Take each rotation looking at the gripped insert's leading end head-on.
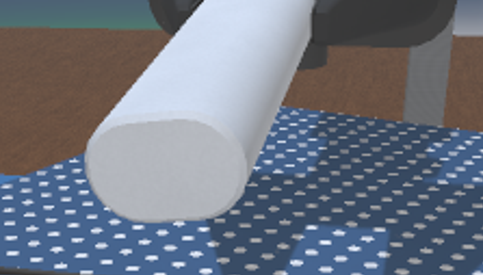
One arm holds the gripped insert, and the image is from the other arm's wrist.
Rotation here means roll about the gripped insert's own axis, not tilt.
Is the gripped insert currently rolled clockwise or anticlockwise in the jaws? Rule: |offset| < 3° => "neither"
anticlockwise
